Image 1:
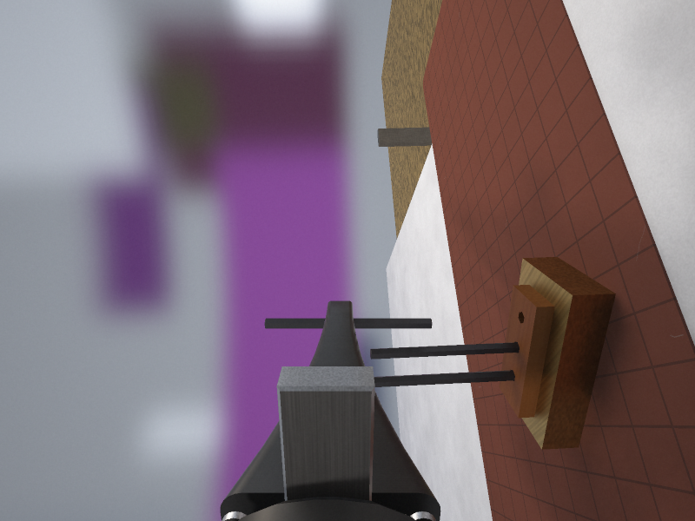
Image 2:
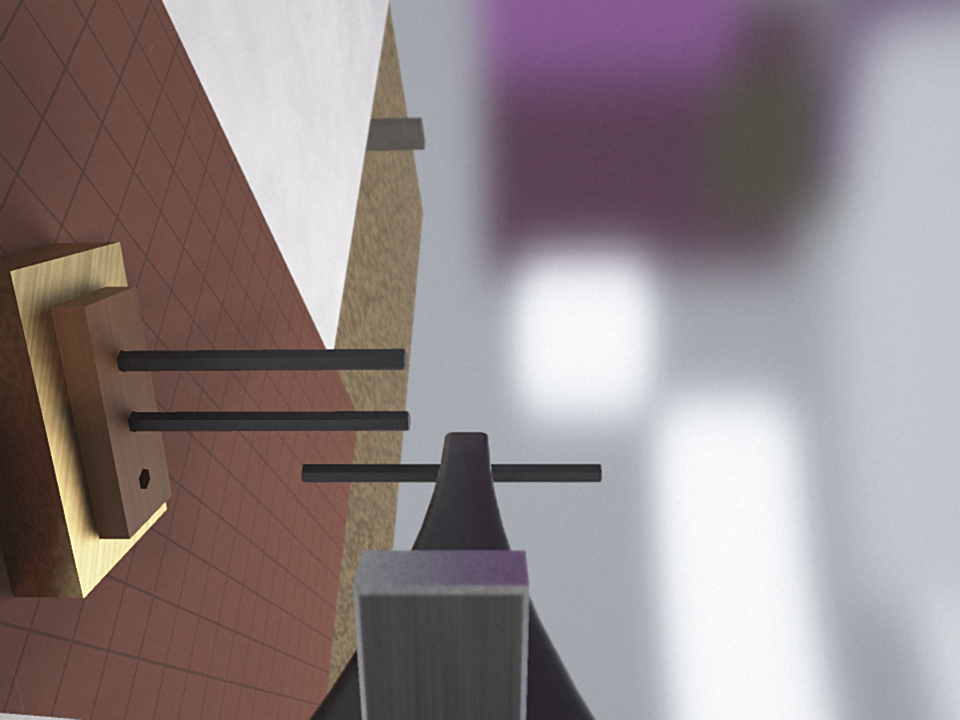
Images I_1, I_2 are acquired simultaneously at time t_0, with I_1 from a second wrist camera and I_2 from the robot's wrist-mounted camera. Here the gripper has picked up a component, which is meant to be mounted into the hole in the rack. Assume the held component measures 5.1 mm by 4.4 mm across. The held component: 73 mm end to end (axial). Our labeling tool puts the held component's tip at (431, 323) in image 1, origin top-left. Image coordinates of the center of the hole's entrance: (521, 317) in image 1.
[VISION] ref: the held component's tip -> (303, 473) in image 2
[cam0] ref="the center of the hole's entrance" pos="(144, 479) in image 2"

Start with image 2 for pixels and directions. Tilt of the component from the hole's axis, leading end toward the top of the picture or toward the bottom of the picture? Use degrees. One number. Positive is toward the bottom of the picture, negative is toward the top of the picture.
0.1

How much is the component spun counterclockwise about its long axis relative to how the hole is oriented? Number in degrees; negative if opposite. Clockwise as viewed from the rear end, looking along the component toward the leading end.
1.5

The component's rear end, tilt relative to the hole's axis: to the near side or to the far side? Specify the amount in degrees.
2.9° to the far side

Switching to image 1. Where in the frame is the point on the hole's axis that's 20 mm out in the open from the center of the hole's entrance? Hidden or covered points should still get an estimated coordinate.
(476, 319)

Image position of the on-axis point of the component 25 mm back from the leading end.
(374, 323)

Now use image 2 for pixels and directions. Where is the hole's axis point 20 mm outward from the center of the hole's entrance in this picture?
(223, 479)

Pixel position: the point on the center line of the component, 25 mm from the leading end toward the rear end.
(405, 473)

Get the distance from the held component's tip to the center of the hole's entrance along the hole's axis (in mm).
40

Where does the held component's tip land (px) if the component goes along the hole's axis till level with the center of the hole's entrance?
(144, 472)

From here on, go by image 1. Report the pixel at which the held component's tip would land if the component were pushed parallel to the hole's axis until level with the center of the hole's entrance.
(520, 319)
